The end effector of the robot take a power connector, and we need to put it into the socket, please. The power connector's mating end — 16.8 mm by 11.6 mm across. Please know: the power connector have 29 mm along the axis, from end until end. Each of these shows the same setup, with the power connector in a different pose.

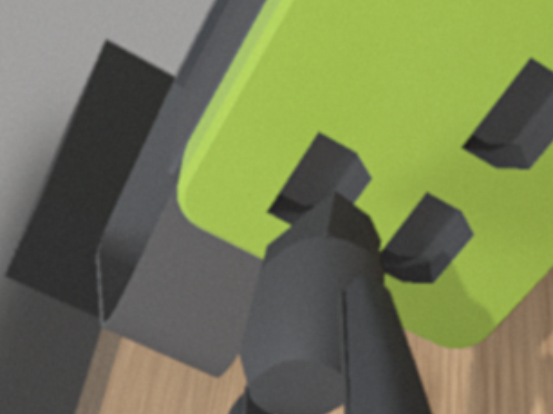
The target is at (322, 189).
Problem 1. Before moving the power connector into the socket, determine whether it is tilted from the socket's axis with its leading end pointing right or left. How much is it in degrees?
9° right
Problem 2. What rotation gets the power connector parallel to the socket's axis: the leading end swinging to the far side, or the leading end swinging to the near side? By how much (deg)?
13° to the far side
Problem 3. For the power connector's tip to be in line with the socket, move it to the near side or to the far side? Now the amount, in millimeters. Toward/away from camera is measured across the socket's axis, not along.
2 mm to the far side
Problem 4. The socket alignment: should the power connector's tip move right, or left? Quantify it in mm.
1 mm left
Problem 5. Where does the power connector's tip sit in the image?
(328, 237)
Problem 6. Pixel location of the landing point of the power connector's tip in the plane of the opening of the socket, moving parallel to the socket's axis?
(326, 179)

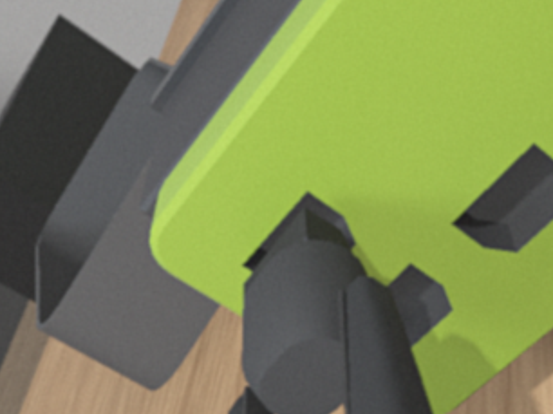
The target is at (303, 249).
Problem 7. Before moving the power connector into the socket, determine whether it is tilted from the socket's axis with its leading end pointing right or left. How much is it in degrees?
2° left
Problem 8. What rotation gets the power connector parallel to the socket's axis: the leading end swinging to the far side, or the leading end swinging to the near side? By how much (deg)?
1° to the near side
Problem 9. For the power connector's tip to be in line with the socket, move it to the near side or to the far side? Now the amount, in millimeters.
0 mm
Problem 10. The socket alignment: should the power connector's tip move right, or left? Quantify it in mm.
0 mm
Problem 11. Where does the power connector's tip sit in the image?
(302, 263)
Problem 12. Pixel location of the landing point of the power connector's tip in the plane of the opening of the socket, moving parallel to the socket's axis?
(302, 249)

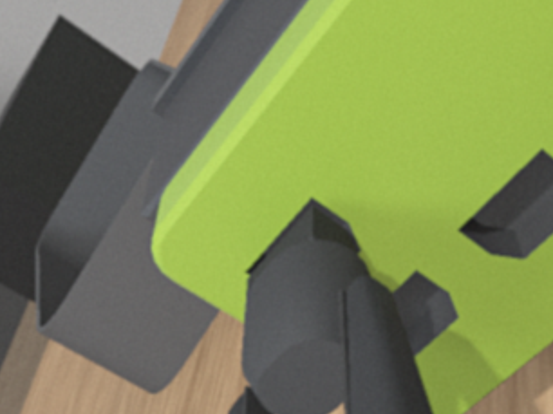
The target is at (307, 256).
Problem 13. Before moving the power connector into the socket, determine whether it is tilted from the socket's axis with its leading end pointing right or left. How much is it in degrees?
0°
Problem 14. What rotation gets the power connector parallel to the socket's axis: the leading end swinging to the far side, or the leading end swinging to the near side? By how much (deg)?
0°
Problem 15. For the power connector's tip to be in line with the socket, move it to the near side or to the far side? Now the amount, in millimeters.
0 mm
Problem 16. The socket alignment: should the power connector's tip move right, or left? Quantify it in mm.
0 mm
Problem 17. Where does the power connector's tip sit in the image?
(307, 261)
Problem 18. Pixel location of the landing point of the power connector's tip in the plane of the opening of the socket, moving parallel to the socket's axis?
(307, 256)

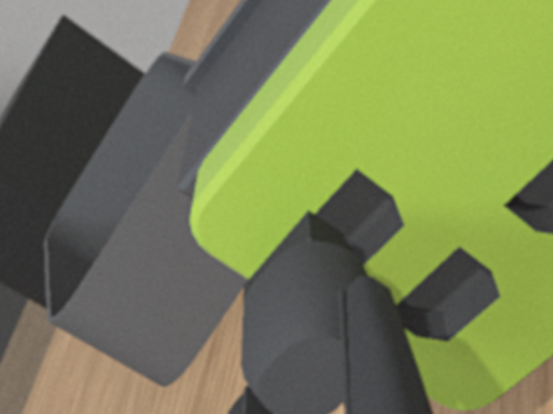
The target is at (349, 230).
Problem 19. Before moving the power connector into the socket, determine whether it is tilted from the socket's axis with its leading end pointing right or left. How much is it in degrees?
2° left
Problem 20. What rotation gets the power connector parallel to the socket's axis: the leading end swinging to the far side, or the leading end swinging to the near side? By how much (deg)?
2° to the near side
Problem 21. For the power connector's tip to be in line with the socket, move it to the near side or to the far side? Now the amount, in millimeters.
5 mm to the near side
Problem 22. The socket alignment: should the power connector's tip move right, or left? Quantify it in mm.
7 mm right
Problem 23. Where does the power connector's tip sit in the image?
(304, 266)
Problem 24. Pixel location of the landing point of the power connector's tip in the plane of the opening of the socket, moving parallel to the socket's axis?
(304, 259)

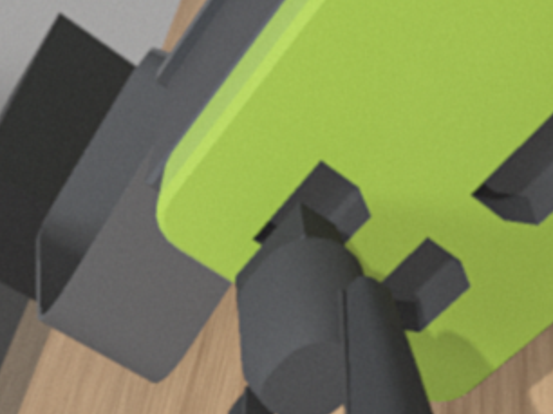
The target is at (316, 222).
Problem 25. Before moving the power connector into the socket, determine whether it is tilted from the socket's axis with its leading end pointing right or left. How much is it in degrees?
5° left
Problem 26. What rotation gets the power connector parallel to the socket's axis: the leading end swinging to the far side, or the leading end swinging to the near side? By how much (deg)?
2° to the far side
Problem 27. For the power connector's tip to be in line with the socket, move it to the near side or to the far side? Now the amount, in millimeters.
5 mm to the near side
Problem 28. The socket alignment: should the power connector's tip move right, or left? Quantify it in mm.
3 mm right
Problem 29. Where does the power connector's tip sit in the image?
(295, 256)
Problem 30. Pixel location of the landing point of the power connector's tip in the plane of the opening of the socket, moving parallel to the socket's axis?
(295, 249)

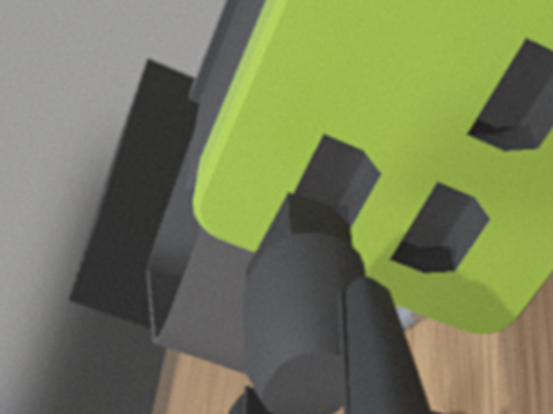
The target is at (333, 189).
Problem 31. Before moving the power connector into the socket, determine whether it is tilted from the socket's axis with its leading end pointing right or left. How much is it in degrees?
2° left
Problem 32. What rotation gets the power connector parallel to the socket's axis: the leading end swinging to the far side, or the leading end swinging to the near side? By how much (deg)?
10° to the far side
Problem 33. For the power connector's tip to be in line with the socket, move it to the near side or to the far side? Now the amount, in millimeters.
2 mm to the far side
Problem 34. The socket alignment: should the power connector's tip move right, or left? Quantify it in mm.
6 mm right
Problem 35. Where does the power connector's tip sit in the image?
(300, 241)
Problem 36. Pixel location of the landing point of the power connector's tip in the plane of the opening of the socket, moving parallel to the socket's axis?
(300, 178)

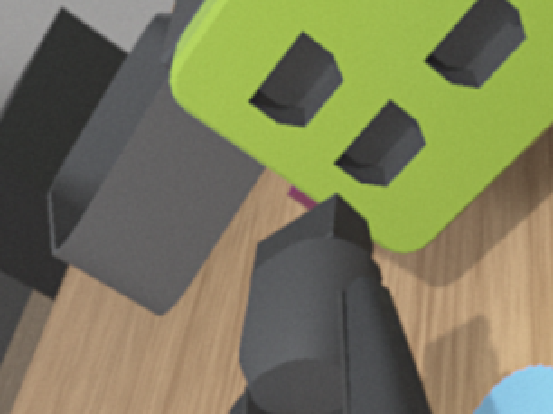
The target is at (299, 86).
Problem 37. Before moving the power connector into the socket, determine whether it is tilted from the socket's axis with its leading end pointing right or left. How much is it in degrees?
6° right
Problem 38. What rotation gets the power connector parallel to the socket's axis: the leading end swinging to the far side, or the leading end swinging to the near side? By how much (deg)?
12° to the far side
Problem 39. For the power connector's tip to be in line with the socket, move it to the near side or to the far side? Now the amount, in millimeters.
3 mm to the near side
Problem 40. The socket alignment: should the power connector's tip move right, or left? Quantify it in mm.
3 mm left
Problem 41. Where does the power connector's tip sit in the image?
(321, 239)
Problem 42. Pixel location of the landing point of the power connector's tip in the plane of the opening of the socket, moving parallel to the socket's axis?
(316, 98)

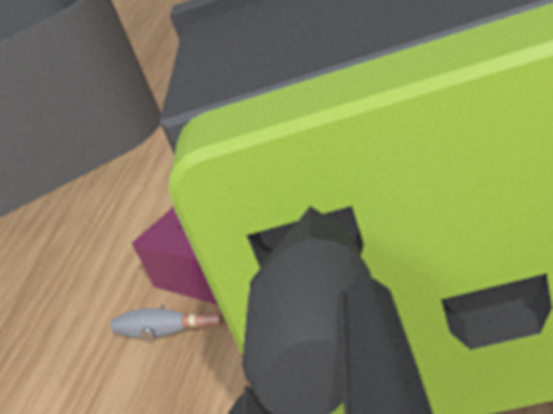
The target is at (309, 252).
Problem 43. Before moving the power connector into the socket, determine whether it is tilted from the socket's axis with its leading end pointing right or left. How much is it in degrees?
0°
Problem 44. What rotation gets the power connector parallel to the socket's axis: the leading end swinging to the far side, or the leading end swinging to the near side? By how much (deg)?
0°
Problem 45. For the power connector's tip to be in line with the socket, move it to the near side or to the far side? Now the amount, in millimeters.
0 mm
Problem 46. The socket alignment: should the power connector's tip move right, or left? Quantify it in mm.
0 mm
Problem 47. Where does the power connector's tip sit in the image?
(309, 261)
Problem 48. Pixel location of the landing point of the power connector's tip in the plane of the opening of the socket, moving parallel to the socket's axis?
(309, 252)
